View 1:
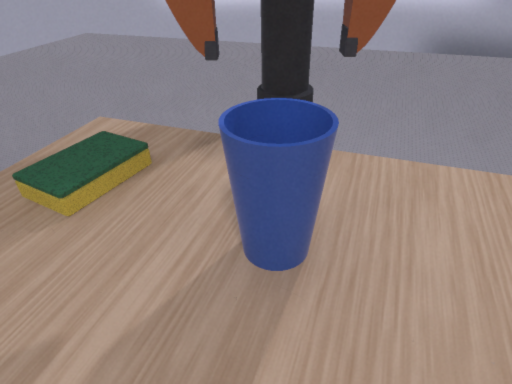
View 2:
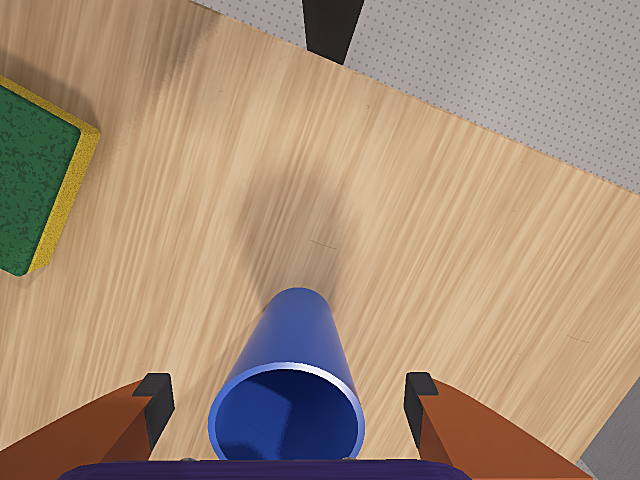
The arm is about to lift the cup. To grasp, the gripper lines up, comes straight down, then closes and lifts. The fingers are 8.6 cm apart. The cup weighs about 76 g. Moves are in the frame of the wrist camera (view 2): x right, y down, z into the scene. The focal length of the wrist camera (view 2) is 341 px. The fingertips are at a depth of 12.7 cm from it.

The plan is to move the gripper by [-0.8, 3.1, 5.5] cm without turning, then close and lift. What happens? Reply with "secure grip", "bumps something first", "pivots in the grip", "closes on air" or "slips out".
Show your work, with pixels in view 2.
Open fingertips: [203, 403] and [364, 403]
Their height above the table: 9.5 cm
Way in: clear.
The fingers overlap it by 1.7 cm from their tips.
Width at the pads: 7.5 cm
Once gripped, the pads press on it head-on.
Weight: about 76 g
Center of mass: [294, 358], 0.4 cm horizontally from the middle of where it's gripped
The pads can hold that.
Answer: secure grip
